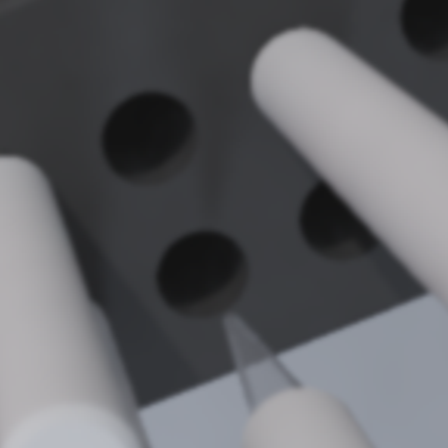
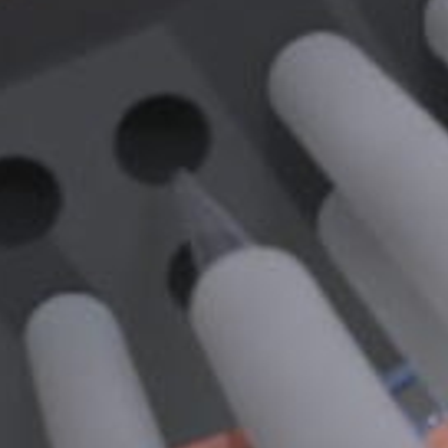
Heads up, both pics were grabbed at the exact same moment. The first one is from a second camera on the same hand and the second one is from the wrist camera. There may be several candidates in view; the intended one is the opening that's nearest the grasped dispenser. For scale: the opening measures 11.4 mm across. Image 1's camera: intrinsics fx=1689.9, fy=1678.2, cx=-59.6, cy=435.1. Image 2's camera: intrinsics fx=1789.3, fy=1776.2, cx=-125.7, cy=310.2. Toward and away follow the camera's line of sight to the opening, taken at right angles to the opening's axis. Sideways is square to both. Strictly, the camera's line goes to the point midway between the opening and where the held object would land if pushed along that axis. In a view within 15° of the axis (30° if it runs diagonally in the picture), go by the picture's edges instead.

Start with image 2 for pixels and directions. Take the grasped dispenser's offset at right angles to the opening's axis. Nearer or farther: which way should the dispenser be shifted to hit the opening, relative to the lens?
Farther
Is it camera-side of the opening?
Yes.
